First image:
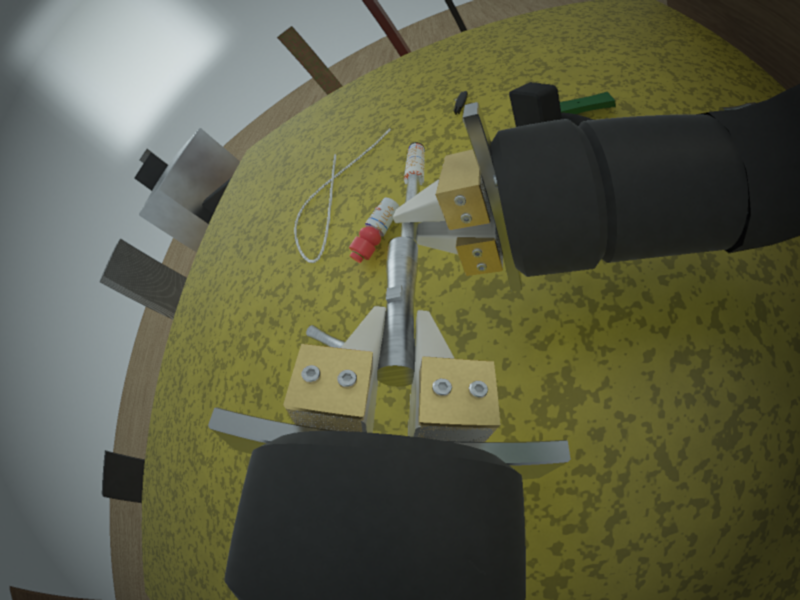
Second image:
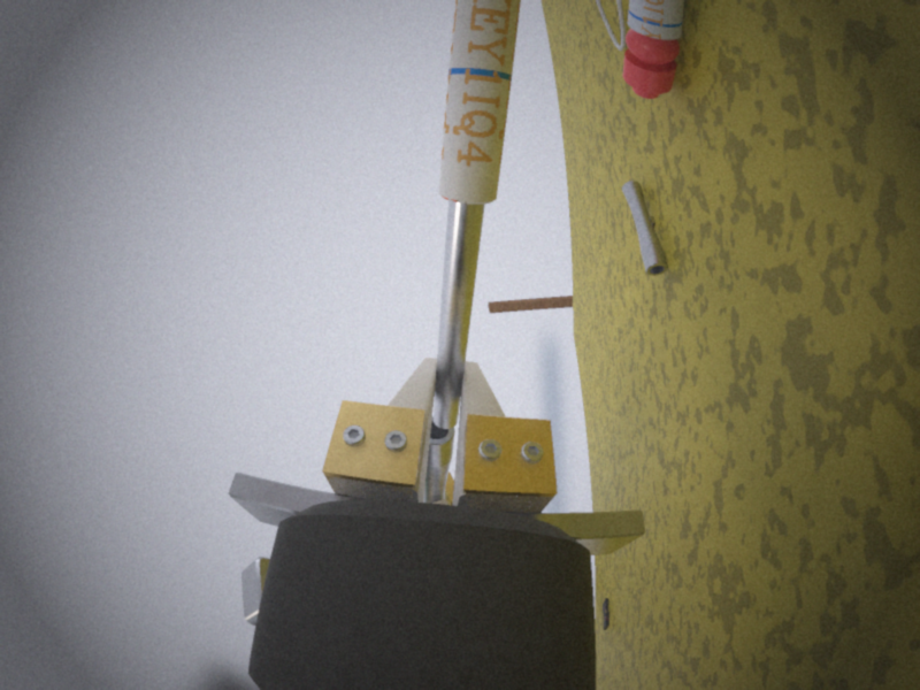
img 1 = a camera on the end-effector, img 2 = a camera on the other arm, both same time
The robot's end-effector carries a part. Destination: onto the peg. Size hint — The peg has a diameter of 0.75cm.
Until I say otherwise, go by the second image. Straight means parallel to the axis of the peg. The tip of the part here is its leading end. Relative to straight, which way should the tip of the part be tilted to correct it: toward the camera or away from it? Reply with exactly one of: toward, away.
toward
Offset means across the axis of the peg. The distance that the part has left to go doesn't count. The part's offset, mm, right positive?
-2.7 mm
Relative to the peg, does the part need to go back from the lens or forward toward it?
Forward toward the lens, 1.0 mm.
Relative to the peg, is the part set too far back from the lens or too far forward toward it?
Too far back from the lens, 1.0 mm.
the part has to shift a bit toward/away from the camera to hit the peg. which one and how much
toward, 1.0 mm
